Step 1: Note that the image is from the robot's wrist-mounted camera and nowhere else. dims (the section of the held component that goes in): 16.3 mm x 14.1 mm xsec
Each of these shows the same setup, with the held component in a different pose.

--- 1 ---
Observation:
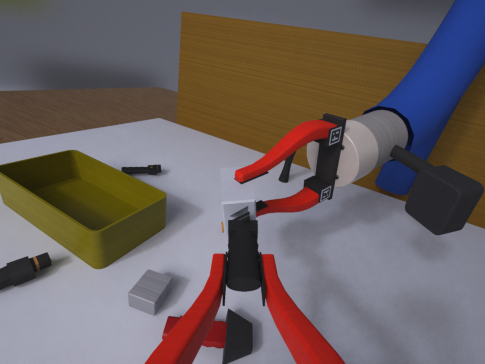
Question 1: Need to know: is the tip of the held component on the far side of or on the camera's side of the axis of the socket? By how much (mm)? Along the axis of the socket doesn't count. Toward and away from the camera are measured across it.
2 mm to the far side
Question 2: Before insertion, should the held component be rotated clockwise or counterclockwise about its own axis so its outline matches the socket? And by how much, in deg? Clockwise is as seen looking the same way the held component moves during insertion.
4° counterclockwise
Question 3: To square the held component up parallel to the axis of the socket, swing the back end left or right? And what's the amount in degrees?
3° right
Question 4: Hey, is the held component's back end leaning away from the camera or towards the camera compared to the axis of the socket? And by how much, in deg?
11° towards
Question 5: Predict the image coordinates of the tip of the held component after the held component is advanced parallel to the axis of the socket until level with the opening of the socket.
[242, 216]
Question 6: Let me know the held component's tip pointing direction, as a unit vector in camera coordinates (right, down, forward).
[-0.01, -0.36, 0.93]
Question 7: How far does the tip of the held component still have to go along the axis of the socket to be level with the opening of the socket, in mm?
4 mm

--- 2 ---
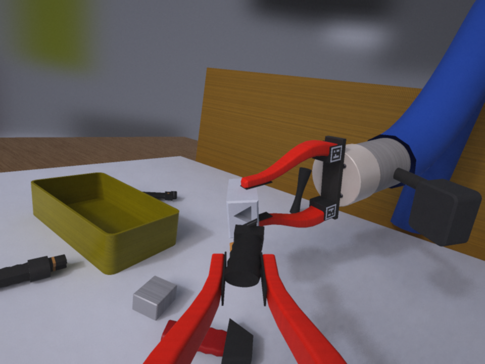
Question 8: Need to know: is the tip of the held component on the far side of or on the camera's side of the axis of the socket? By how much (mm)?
2 mm to the far side
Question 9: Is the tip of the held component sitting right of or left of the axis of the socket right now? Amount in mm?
3 mm right
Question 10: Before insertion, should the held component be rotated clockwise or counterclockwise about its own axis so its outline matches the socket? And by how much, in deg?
4° counterclockwise
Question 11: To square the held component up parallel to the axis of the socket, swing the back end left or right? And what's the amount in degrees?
6° right
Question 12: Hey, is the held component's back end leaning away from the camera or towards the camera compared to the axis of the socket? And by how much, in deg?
8° towards
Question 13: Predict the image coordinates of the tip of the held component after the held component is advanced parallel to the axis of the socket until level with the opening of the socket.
[249, 217]
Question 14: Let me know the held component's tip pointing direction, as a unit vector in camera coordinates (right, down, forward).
[0.10, -0.23, 0.97]
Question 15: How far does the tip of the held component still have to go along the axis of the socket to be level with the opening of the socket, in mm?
15 mm

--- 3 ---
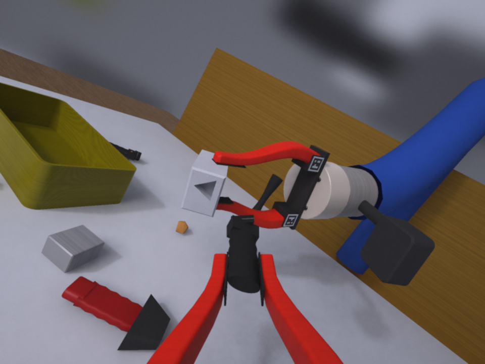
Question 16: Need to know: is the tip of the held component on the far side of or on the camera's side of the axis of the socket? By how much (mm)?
19 mm to the far side
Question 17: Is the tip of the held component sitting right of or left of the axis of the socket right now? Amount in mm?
28 mm right
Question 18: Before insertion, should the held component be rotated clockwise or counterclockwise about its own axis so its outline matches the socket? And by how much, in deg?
9° counterclockwise
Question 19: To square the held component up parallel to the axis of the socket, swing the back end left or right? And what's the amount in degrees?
0°
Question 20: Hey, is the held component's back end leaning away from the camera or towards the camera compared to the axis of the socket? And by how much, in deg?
0°
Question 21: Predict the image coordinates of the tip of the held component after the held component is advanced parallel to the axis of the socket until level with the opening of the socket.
[242, 217]
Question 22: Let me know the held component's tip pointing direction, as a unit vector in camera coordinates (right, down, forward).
[-0.01, -0.36, 0.93]
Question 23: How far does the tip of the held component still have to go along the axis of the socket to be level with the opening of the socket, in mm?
5 mm

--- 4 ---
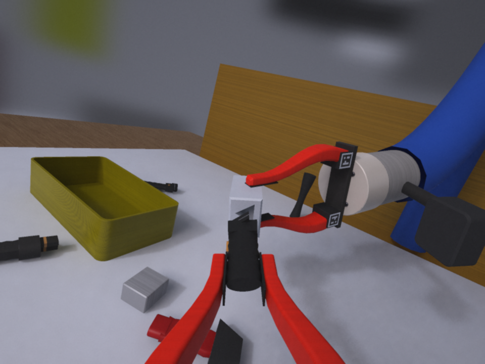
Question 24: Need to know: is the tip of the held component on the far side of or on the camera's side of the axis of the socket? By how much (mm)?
1 mm to the far side
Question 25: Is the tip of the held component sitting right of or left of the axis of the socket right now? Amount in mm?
3 mm left
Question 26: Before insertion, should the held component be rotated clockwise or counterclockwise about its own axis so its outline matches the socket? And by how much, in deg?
5° clockwise
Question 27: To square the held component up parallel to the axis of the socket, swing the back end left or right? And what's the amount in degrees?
2° left
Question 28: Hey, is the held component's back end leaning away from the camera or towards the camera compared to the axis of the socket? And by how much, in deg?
0°
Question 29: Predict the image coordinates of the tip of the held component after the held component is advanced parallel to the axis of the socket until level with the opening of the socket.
[243, 214]
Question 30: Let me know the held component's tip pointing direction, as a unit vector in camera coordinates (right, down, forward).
[-0.01, -0.36, 0.93]
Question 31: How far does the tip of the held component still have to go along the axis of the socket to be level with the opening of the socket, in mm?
9 mm

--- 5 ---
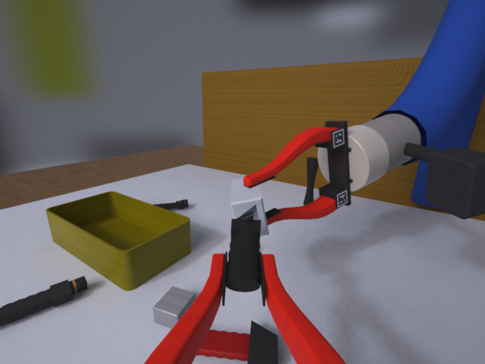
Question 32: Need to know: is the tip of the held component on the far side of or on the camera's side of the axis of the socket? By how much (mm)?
2 mm to the camera's side
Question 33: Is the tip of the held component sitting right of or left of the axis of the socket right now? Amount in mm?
4 mm left
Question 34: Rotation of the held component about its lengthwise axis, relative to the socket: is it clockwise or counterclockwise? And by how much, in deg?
12° clockwise
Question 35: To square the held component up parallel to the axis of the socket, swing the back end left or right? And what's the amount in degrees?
3° right
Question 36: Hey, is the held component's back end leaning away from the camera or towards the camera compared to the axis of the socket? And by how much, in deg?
1° away
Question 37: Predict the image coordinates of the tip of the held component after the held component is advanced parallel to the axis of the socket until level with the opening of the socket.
[246, 212]
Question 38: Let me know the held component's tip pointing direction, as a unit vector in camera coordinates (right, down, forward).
[0.05, -0.38, 0.93]
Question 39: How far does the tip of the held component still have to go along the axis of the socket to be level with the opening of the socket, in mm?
11 mm

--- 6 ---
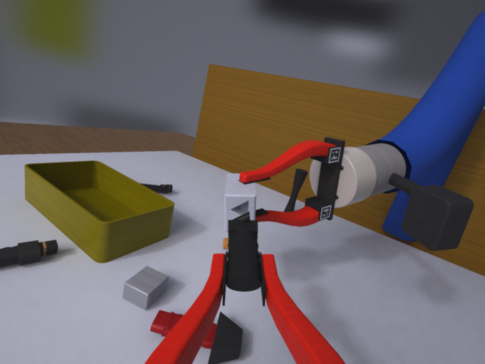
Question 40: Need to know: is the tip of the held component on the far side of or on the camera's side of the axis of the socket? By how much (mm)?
0 mm
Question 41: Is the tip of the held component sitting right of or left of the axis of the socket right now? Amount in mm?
0 mm
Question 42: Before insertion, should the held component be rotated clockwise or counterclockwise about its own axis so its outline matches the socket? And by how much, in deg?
0°
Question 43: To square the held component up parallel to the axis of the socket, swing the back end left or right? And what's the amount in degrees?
0°
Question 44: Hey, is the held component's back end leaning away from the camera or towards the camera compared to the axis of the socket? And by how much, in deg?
0°
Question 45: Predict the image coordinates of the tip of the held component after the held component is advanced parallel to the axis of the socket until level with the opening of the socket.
[242, 209]
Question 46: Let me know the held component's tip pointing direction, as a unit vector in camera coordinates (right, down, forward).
[-0.01, -0.36, 0.93]
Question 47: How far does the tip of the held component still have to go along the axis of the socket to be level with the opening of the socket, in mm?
17 mm

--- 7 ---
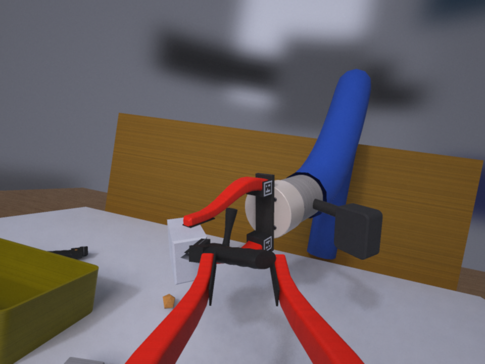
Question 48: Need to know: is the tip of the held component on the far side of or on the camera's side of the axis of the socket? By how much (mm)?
8 mm to the camera's side
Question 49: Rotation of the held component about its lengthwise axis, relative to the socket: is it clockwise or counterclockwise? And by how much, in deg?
10° clockwise
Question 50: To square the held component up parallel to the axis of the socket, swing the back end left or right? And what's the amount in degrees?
30° left
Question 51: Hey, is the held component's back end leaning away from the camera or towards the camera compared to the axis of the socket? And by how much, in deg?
7° towards
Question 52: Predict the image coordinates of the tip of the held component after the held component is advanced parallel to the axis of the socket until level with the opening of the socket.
[192, 245]
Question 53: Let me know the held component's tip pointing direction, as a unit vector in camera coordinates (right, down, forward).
[-0.72, 0.12, 0.68]
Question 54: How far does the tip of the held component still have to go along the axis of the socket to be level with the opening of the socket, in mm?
10 mm

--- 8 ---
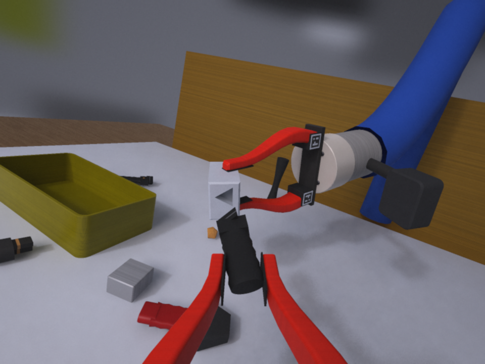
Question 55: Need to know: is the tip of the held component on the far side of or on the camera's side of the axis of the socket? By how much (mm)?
5 mm to the far side
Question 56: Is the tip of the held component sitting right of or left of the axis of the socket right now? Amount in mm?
1 mm right
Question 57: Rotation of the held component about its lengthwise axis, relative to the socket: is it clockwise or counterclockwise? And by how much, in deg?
10° counterclockwise
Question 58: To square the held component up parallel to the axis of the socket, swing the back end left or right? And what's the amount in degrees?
5° left
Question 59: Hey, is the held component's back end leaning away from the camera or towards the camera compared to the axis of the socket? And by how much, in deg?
3° away
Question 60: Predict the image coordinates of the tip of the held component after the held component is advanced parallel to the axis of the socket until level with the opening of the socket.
[229, 202]
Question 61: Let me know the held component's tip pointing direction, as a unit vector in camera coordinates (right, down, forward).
[-0.19, -0.43, 0.88]
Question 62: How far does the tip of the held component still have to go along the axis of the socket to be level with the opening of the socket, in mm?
22 mm
